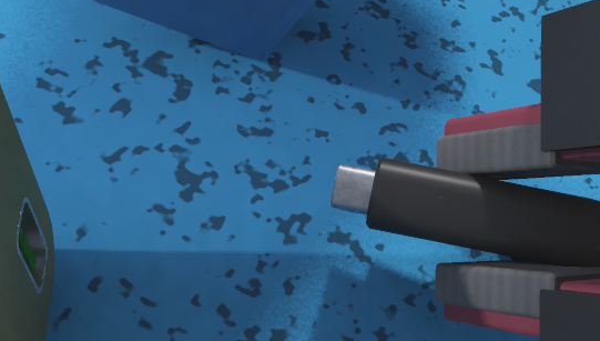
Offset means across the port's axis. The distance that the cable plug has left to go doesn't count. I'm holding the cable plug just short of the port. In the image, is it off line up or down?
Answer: up
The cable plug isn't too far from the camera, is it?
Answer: Yes, it is.
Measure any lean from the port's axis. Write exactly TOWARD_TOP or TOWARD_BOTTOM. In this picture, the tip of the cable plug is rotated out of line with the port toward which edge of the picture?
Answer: TOWARD_TOP
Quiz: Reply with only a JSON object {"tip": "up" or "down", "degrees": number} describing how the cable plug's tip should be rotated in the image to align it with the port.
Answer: {"tip": "down", "degrees": 11}
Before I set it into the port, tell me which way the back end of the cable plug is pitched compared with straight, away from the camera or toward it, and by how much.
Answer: Toward the camera by 17°
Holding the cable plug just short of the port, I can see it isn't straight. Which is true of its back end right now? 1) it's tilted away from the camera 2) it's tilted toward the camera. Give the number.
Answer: 2
